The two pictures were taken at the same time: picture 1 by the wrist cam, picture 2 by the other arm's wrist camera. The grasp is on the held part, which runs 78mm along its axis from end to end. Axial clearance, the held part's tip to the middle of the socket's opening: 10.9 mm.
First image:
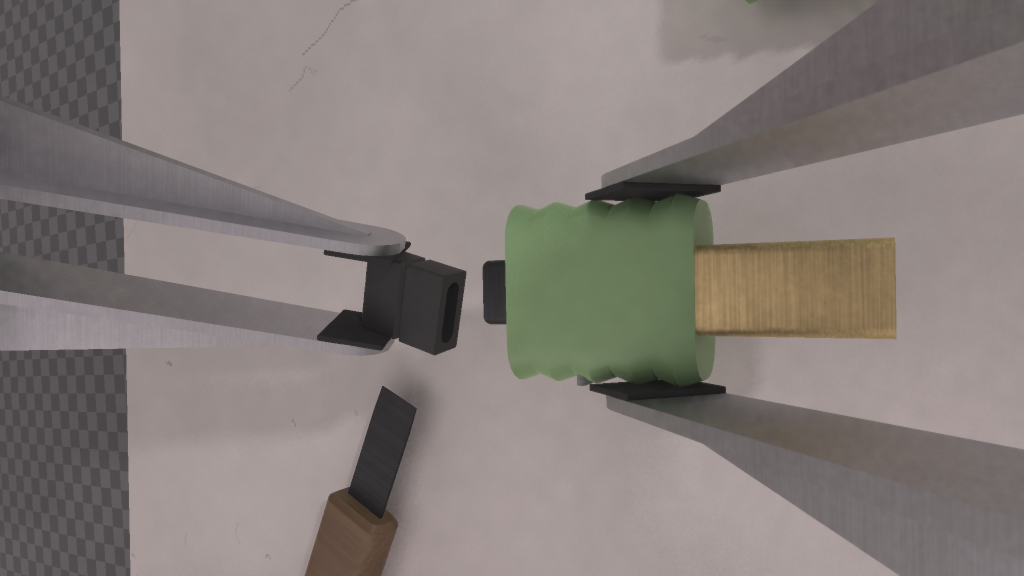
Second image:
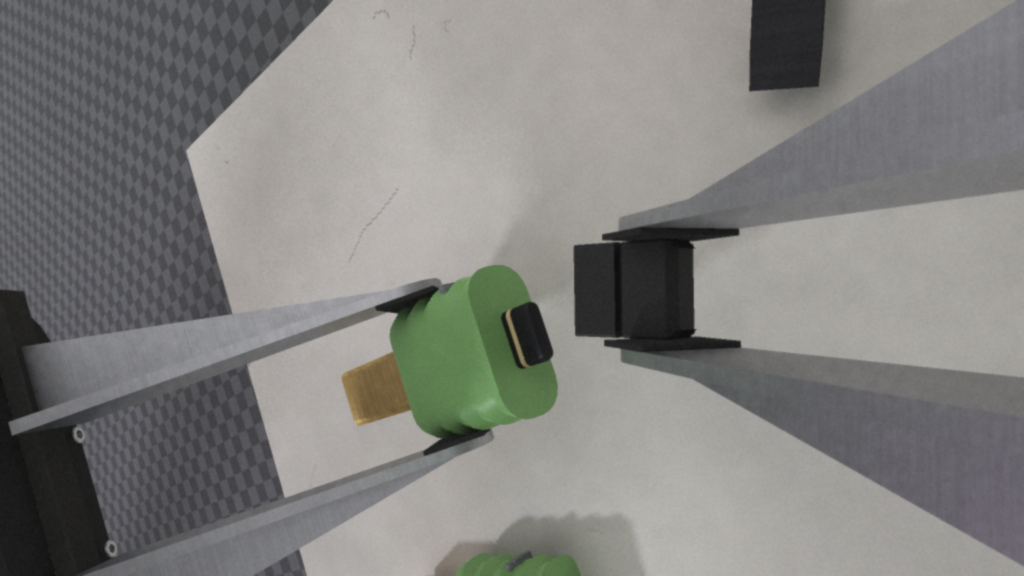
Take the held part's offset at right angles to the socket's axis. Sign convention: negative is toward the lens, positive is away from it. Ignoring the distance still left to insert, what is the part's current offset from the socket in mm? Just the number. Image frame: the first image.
-6
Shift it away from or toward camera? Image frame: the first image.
Away
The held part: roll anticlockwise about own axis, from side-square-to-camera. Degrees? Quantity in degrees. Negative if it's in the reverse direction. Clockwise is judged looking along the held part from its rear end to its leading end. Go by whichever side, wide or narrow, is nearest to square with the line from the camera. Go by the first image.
1
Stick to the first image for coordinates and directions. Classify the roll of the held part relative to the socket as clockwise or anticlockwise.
clockwise
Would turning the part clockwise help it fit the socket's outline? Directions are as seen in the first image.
No.
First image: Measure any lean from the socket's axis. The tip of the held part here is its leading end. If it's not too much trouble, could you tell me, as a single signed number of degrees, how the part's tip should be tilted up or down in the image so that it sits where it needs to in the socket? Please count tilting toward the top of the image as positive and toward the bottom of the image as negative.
+16°
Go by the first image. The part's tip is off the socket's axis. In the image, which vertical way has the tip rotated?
Down
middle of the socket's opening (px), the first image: [450, 313]
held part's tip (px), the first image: [486, 292]
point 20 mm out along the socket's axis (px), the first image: [523, 339]
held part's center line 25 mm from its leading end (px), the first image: [595, 291]
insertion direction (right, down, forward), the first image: [-0.84, -0.27, 0.48]
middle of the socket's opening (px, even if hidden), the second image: [587, 290]
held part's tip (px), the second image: [540, 330]
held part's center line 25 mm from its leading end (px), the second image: [474, 354]
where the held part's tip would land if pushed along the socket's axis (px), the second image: [579, 331]
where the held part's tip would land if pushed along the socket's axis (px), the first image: [446, 279]
